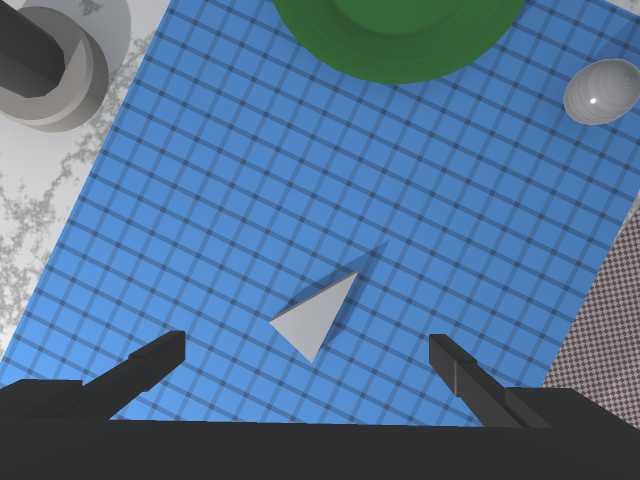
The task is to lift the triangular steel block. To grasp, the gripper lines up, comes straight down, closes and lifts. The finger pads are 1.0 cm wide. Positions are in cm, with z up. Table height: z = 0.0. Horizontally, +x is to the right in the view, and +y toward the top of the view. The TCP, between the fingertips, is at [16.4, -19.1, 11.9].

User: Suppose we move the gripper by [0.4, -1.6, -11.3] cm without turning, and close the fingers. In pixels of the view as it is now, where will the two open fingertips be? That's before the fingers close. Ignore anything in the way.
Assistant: [253, 319] and [389, 321]

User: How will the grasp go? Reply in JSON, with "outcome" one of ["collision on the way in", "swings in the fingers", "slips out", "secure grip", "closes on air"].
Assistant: {"outcome": "secure grip"}

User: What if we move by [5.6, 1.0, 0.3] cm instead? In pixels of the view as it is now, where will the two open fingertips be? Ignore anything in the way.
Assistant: [312, 325] and [564, 328]

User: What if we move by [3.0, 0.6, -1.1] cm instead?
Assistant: [258, 326] and [486, 329]

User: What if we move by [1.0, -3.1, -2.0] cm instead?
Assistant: [223, 395] and [438, 399]

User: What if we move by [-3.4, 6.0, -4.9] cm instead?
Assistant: [164, 216] and [344, 216]
